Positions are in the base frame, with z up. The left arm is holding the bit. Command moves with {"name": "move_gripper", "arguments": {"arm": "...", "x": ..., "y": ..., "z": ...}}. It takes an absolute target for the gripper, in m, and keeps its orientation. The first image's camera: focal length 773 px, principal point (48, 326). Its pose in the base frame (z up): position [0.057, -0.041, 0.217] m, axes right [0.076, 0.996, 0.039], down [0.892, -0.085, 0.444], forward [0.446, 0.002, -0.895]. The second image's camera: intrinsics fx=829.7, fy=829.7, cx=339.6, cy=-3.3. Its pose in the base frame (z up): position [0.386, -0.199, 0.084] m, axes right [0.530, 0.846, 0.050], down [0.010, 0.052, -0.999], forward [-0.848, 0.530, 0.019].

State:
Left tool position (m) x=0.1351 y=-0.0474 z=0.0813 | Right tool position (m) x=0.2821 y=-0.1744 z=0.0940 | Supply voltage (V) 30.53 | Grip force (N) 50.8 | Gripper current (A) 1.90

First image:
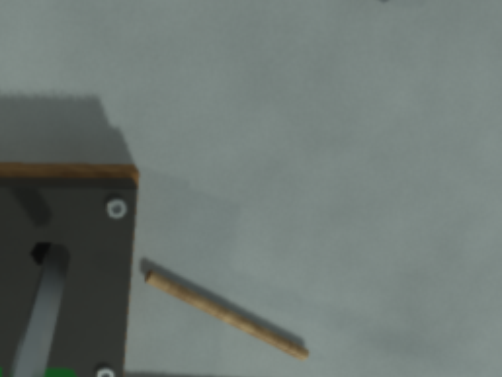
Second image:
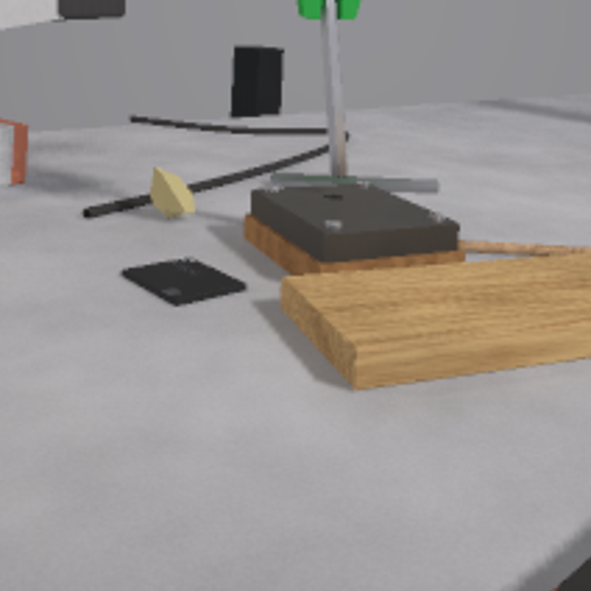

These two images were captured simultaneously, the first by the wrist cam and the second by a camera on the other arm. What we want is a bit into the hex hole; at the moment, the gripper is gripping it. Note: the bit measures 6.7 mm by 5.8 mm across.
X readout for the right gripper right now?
0.2821

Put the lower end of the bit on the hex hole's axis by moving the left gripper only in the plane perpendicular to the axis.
{"name": "move_gripper", "arguments": {"arm": "left", "x": 0.1373, "y": -0.0511, "z": 0.0813}}

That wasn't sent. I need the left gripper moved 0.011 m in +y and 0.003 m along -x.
{"name": "move_gripper", "arguments": {"arm": "left", "x": 0.1321, "y": -0.0364, "z": 0.0813}}
